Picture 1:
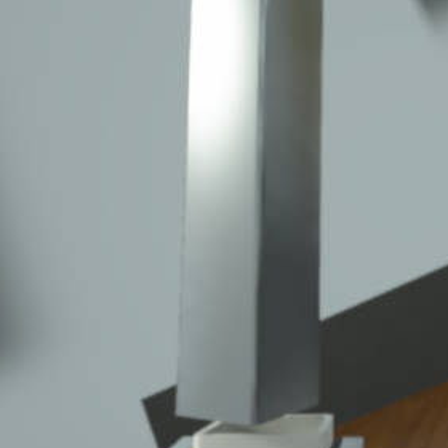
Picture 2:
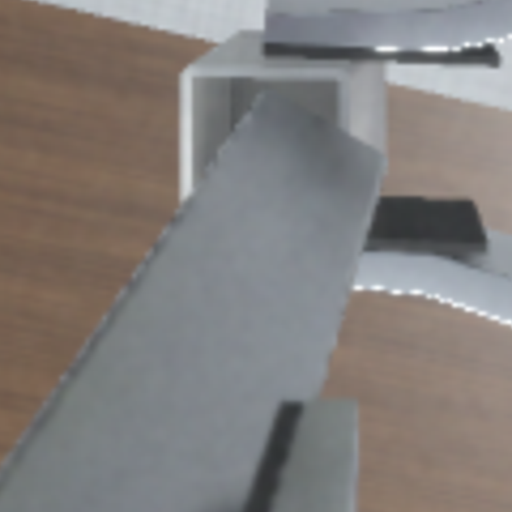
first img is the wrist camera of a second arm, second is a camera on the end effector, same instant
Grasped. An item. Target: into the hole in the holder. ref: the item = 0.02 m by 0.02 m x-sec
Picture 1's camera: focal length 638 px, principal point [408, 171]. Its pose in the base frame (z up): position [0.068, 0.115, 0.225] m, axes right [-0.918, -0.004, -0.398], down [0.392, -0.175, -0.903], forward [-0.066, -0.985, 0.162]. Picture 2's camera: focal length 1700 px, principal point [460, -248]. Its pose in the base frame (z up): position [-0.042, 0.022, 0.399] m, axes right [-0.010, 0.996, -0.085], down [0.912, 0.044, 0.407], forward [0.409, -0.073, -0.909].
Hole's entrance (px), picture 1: [269, 424]
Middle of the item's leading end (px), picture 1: [249, 408]
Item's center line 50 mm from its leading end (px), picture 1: [255, 154]
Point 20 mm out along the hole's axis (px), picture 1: [273, 321]
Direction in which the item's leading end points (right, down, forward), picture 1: [0.01, 0.99, -0.13]
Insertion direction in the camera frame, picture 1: [0.01, 0.97, -0.23]
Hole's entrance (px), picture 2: [265, 153]
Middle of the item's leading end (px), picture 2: [291, 185]
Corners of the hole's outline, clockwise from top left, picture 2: [191, 76], [339, 80], [340, 231], [192, 226]
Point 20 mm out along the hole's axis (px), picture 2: [227, 194]
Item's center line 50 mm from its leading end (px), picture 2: [228, 315]
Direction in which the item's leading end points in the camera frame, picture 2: [0.03, -0.02, 1.00]
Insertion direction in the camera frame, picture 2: [0.13, -0.02, 0.99]
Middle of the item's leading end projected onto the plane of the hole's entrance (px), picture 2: [297, 178]
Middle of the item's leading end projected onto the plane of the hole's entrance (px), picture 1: [248, 428]
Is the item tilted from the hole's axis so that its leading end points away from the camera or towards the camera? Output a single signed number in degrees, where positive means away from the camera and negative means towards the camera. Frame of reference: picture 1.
5
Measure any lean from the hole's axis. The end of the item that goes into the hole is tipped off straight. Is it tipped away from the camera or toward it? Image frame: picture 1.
away
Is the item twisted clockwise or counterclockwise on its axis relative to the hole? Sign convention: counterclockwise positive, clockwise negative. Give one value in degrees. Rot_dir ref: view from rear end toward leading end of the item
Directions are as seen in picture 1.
-30
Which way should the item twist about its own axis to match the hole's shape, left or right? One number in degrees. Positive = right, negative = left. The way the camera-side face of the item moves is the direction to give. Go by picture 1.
30
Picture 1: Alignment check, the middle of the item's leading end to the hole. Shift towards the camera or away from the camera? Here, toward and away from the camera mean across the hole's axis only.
Away
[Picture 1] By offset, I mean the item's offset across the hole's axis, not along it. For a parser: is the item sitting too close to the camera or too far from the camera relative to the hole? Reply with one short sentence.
It is too close to the camera.
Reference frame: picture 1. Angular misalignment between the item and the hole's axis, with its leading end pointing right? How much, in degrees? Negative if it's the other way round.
1
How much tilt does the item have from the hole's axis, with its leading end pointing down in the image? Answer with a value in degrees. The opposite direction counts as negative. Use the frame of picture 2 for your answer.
0
